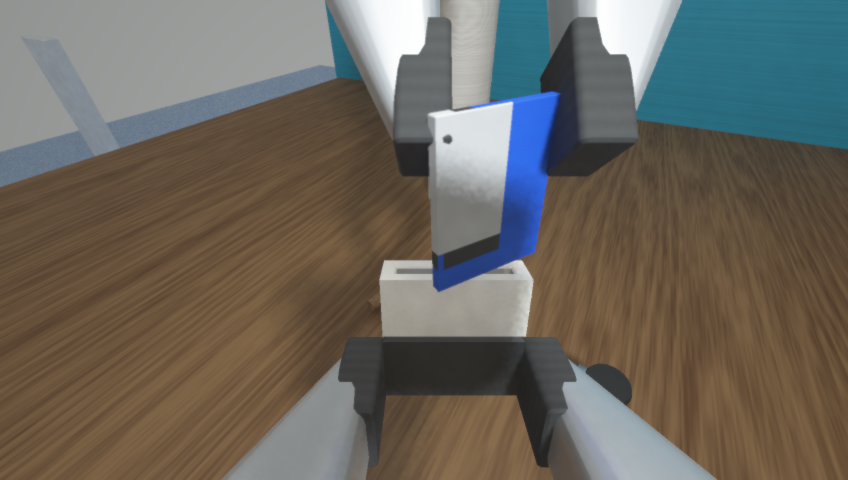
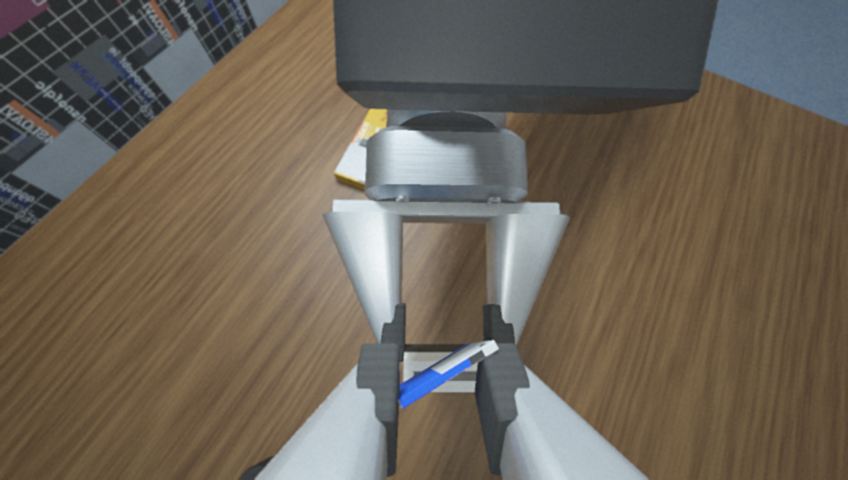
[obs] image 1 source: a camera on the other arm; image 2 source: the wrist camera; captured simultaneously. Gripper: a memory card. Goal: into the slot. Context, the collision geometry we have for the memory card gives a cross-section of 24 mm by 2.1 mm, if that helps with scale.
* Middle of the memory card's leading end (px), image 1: [486, 269]
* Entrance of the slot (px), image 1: [454, 269]
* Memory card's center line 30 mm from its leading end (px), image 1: [498, 116]
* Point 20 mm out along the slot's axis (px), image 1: [458, 176]
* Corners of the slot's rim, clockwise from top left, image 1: [397, 266], [511, 266], [514, 272], [396, 272]
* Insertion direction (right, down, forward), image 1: [0.00, 0.92, 0.38]
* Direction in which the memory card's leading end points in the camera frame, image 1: [0.04, 0.83, 0.55]
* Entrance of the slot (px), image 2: [454, 376]
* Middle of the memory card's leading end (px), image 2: [434, 367]
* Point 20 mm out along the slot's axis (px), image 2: [464, 397]
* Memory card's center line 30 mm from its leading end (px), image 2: [448, 373]
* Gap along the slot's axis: 1.7 mm
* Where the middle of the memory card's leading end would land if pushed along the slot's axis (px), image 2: [434, 366]
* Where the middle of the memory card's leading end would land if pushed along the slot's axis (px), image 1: [486, 276]

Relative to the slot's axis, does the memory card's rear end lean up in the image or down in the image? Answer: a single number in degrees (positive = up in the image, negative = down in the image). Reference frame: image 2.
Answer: 11

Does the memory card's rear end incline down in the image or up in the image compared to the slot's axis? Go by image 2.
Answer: Up

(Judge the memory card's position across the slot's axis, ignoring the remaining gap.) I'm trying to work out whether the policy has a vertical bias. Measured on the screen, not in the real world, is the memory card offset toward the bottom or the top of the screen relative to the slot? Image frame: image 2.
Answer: Top

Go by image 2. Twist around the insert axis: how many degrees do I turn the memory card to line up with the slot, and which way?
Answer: 29°, clockwise

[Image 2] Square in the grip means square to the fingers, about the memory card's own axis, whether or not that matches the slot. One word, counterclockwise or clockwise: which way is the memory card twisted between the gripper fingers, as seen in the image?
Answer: counterclockwise

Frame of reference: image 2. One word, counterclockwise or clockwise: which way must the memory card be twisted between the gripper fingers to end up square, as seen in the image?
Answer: clockwise

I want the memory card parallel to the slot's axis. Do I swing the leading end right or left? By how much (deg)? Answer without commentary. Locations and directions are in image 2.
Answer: Right, 2 degrees

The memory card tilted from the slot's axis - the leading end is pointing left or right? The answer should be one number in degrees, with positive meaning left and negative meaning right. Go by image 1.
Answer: -1

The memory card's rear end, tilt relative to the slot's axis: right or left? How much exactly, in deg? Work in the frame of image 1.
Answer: Left, 1 degree

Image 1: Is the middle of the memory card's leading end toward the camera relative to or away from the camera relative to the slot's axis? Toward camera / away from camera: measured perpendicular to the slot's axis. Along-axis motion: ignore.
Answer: Toward

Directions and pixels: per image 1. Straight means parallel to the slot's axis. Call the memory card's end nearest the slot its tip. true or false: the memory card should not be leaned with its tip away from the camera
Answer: true
